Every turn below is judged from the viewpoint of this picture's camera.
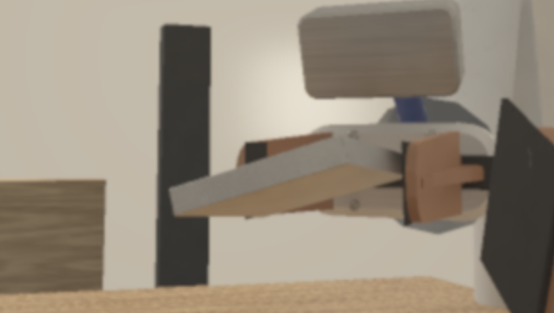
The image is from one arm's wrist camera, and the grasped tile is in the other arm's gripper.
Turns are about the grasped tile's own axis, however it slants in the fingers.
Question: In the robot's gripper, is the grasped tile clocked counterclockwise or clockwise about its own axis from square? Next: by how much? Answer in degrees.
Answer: counterclockwise, 16°
